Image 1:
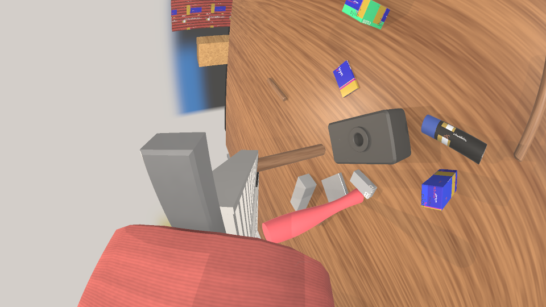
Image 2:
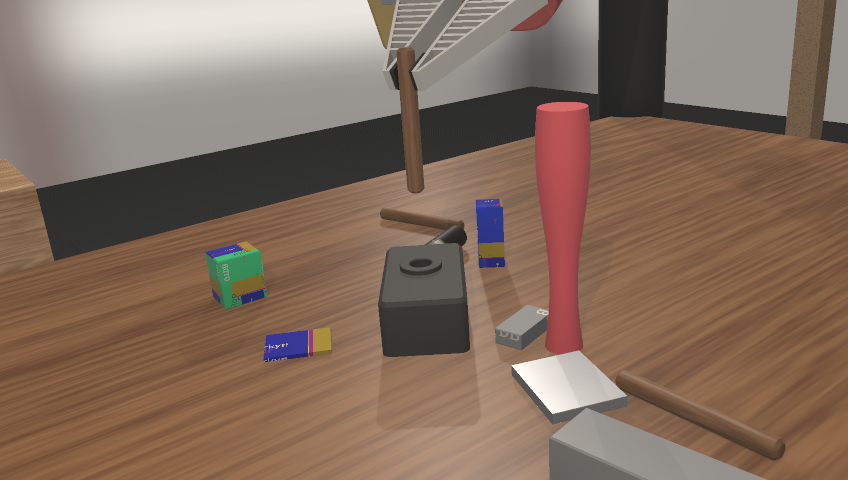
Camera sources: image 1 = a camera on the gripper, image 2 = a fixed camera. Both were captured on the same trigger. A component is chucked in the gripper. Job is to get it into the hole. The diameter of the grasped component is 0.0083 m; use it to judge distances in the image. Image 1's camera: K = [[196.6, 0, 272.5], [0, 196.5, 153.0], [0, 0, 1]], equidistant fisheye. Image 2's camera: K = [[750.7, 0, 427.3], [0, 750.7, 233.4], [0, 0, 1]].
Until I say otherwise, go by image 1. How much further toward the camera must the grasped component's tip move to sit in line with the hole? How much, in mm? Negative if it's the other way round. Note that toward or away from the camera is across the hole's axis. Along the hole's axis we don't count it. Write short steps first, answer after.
Image 1: tip at (323, 149), hole at (358, 139)
Image 2: tip at (416, 191), hole at (420, 262)
Let g be the gap along the axis, d the offset away from image 1's camera, and s the offset downward in image 1
s ≈ 0.4 mm
In image 1 it looks 26.2 mm out along the axis: 0.68 g + 0.73 d = 26.2
In image 2 it looks 34.5 mm out along the axis: 0.93 g - 0.38 d + 0.02 s = 34.5
Solving: g = 37.5 mm, d = 1.0 mm
Answer: 1.0

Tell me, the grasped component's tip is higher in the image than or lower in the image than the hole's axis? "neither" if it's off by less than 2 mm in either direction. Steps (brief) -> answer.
Tip at (323, 149), hole at (358, 139)
Gap along the axis ≈ 37.5 mm
Pushed straight in, it lands at (357, 140)
Its miss has a component of 0.5 px down in the image
Scale that way ≈ 1.21 px/mm
Offset = 0.5 / 1.21 = 0.4 mm
Answer: neither
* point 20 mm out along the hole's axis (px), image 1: (341, 144)
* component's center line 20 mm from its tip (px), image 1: (299, 154)
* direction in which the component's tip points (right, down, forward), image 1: [0.91, -0.20, 0.37]
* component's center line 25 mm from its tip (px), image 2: (412, 141)
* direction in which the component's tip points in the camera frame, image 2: [0.07, 0.94, 0.34]
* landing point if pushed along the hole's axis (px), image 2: (421, 263)

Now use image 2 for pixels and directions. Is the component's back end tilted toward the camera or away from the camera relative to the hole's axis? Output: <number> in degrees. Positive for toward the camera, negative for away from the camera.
0
